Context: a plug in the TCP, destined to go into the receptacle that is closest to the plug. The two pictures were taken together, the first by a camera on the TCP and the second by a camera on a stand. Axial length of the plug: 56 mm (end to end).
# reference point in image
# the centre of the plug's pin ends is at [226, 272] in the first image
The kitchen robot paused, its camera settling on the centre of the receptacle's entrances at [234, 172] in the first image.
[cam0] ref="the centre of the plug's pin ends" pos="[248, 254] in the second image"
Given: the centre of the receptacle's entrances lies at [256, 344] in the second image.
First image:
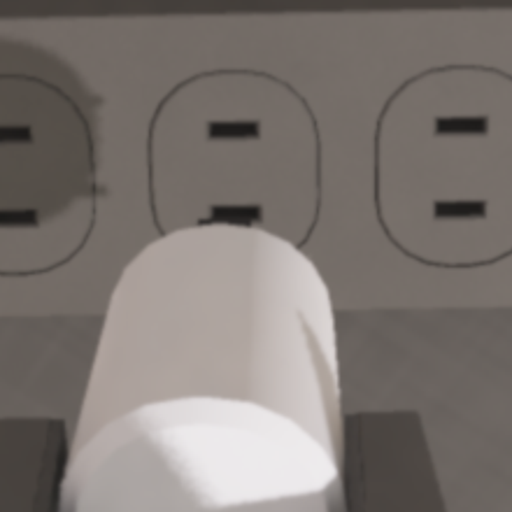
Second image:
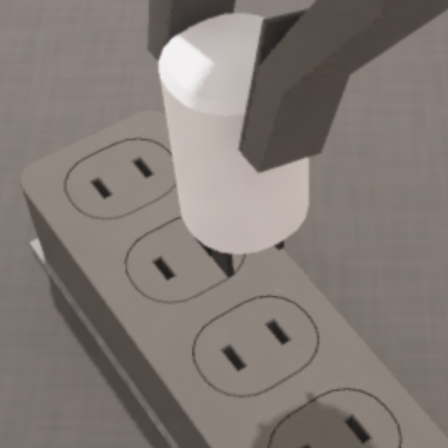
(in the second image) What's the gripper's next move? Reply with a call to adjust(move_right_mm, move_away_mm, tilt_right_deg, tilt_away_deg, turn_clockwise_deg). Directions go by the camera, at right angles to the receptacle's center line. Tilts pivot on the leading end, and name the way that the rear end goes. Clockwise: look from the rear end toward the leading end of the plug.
adjust(0.1, -0.2, 0, 0, 0)
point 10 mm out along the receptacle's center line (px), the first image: [232, 197]
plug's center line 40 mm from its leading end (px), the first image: [211, 444]
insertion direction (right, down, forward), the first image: [0.00, -0.25, 0.97]
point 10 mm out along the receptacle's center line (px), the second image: [254, 321]
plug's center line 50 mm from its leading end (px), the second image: [235, 83]
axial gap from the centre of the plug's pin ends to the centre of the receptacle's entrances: 35.8 mm
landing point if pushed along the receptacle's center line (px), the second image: [255, 344]
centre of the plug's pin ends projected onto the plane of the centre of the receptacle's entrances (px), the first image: [235, 172]
